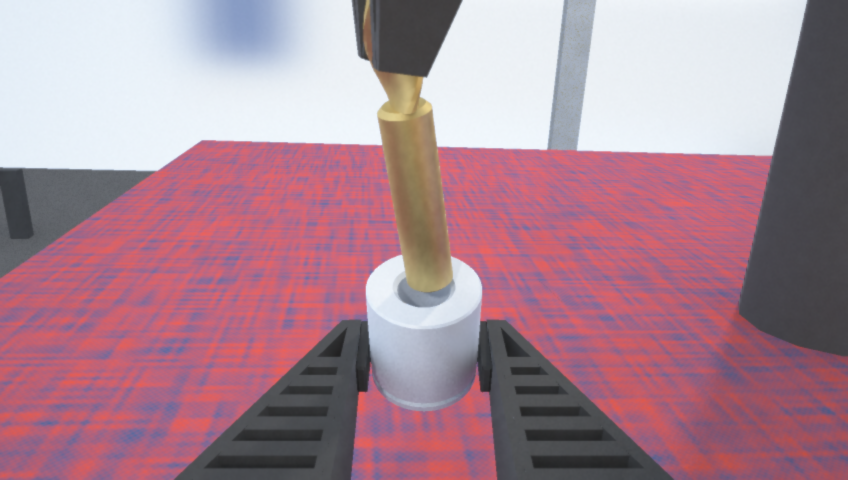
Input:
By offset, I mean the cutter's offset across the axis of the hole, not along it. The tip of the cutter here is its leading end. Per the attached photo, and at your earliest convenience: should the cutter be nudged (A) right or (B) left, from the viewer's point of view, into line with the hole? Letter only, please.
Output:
B

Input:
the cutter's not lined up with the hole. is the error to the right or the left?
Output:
to the right

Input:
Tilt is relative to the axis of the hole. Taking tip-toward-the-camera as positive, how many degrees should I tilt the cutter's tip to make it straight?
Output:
-2 degrees

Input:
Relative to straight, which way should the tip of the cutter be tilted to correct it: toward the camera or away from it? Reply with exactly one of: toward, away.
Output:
away

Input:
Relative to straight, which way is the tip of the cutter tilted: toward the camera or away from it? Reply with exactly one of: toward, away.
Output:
toward

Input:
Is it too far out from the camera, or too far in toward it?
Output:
Too far out from the camera, 0.8 mm.

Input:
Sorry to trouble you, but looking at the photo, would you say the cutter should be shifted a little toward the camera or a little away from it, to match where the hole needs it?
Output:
toward

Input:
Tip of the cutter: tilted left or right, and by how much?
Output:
Right by 7°

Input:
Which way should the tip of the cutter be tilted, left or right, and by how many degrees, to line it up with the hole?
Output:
Left, 7 degrees

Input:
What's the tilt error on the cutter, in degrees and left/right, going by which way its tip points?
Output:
7° right
